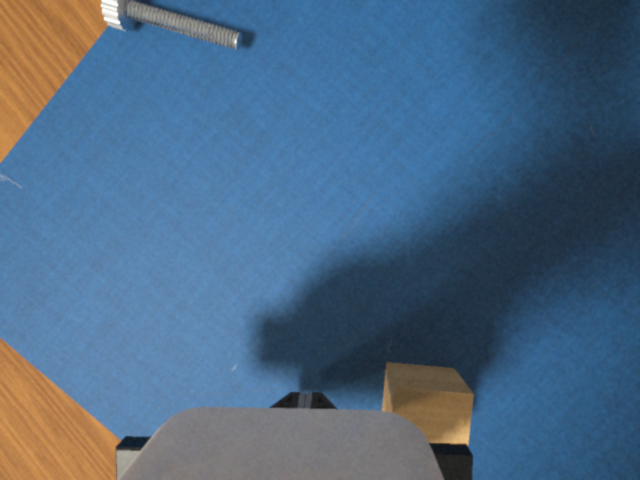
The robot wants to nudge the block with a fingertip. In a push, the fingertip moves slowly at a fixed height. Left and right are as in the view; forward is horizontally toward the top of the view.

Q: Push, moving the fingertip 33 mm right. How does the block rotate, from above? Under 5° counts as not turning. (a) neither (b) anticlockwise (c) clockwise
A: a
